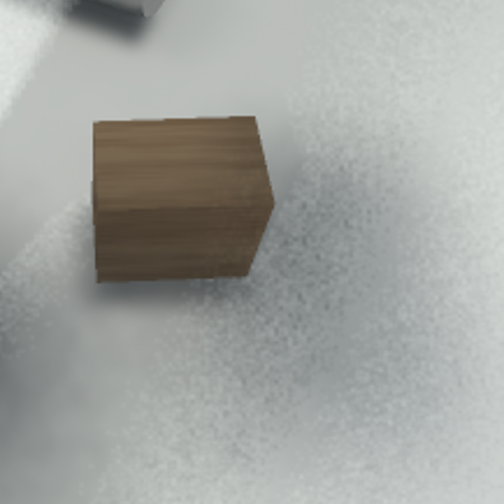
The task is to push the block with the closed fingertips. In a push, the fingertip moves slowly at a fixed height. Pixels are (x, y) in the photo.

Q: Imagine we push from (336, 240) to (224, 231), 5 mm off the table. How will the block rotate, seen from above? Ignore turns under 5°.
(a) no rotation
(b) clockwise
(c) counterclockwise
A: a
